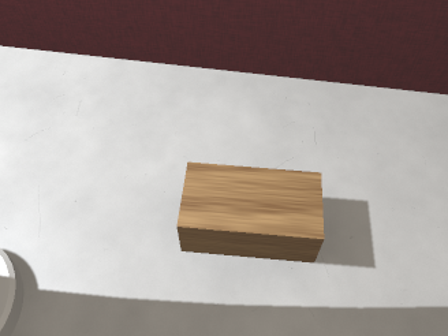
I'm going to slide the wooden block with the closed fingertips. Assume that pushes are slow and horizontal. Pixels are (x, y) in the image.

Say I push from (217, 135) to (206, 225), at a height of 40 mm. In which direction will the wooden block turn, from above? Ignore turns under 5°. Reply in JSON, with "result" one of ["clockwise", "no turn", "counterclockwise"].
{"result": "counterclockwise"}
